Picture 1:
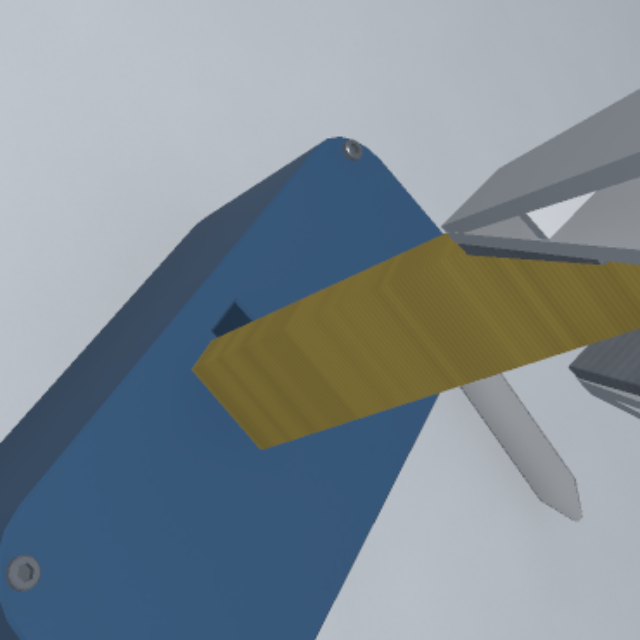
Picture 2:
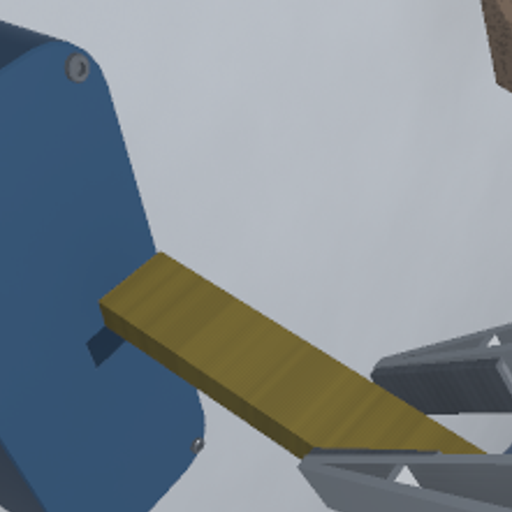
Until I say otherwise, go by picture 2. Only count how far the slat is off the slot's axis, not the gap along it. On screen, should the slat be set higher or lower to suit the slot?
lower
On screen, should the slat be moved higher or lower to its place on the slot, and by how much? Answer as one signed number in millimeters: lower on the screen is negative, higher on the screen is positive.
-8 mm
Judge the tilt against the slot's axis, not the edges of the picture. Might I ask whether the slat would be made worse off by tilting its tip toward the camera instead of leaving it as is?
Yes
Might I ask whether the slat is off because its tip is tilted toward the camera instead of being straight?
Yes
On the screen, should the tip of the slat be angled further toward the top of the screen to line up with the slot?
No
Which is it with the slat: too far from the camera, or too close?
Too close to the camera, 10 mm.
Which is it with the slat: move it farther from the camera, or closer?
Move it farther from the camera, 10 mm.
